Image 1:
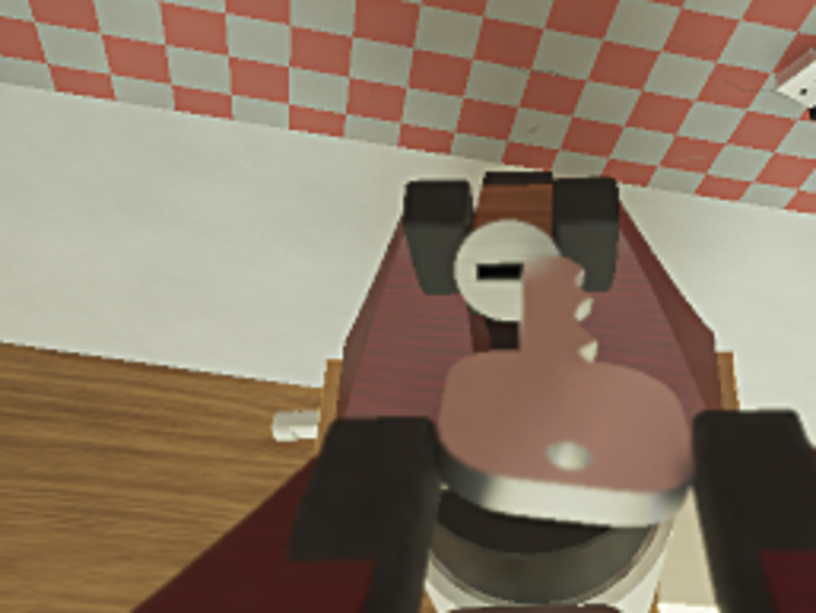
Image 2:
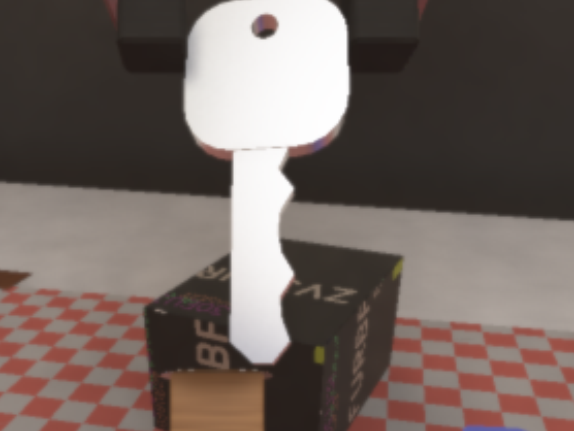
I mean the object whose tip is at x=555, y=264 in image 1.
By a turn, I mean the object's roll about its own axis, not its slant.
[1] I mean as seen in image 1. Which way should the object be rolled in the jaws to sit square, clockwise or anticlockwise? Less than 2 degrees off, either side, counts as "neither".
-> anticlockwise
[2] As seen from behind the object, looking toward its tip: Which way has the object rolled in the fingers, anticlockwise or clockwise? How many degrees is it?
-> clockwise, 10.2 degrees
